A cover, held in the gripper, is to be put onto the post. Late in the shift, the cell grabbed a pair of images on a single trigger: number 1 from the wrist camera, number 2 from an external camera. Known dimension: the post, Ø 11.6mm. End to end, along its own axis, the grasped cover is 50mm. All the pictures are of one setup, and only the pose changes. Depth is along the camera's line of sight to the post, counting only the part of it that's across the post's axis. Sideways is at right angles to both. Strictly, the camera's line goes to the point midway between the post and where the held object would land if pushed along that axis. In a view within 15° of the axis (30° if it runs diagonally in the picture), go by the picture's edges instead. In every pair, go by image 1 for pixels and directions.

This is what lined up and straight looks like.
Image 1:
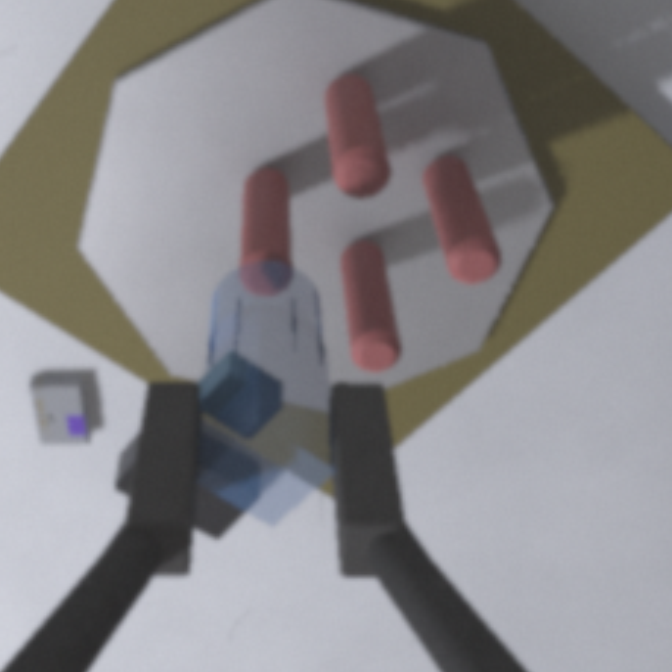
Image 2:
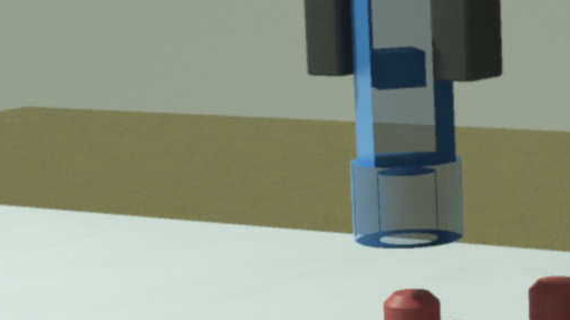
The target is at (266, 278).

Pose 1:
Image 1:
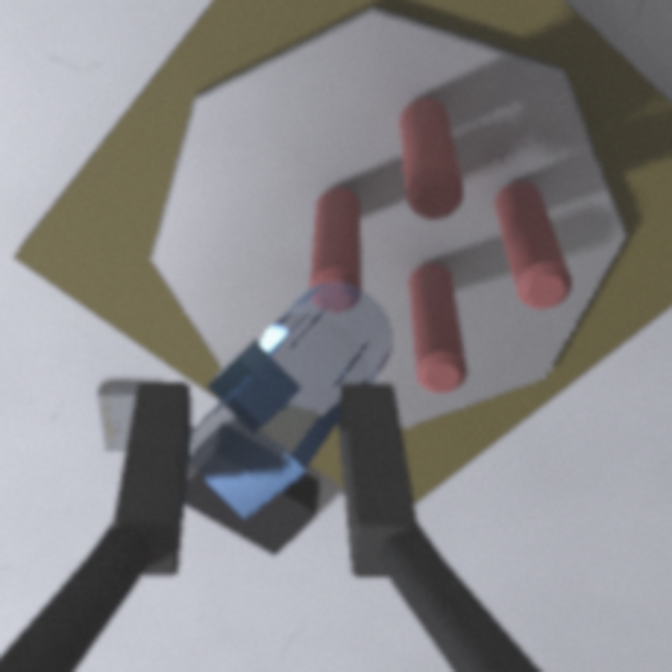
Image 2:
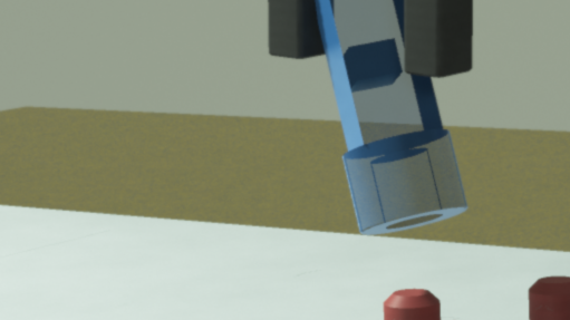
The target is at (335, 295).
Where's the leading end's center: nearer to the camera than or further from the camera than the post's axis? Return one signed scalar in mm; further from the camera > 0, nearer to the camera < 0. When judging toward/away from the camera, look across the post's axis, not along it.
0.0
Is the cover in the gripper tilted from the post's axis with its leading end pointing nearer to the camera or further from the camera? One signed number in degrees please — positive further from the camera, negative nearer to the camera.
7
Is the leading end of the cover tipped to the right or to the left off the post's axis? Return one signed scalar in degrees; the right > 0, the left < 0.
19
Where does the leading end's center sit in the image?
(341, 332)

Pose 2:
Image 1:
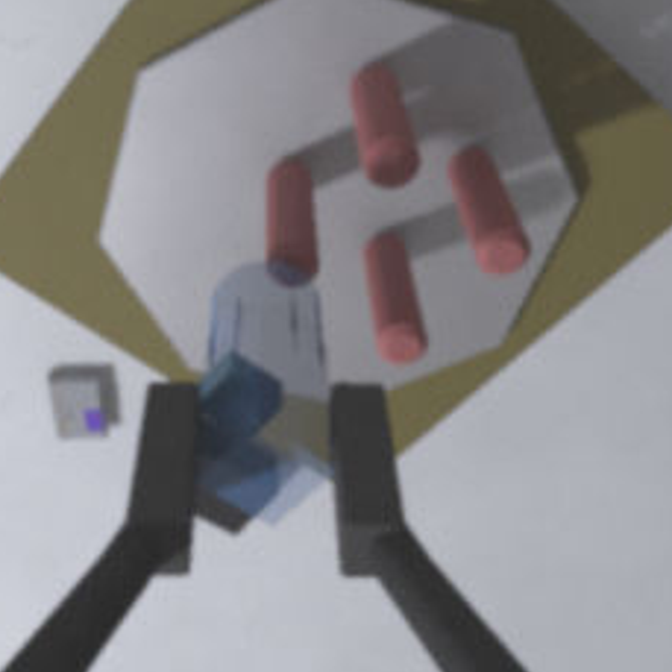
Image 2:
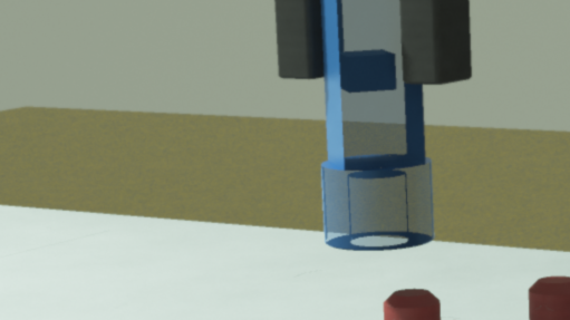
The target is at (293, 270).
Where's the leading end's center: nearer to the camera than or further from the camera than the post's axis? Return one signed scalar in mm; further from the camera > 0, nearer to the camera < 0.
2.3
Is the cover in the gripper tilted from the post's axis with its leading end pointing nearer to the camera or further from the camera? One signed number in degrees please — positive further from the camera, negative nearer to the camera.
0
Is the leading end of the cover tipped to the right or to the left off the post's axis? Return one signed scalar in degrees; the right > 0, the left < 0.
0
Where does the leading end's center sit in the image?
(266, 307)

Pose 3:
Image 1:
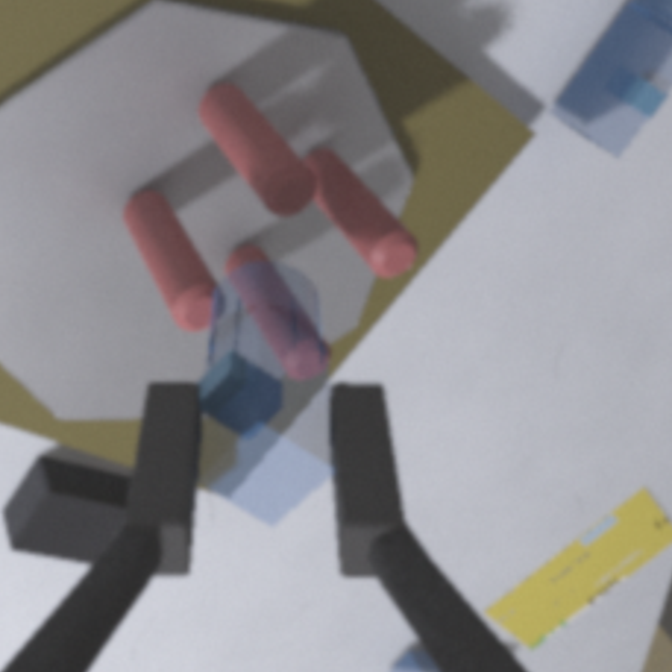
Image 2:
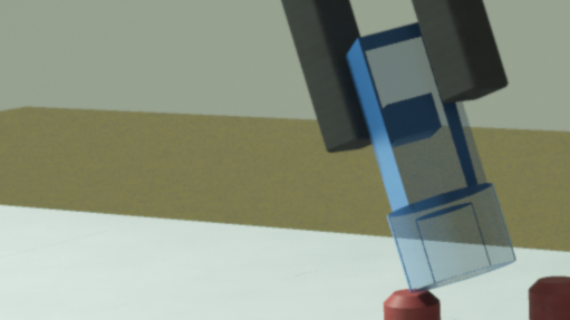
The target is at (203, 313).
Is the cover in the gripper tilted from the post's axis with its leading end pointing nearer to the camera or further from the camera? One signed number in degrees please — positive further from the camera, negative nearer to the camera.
12
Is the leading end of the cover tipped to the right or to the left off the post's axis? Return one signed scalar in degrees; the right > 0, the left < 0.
18
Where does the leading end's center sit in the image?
(266, 307)
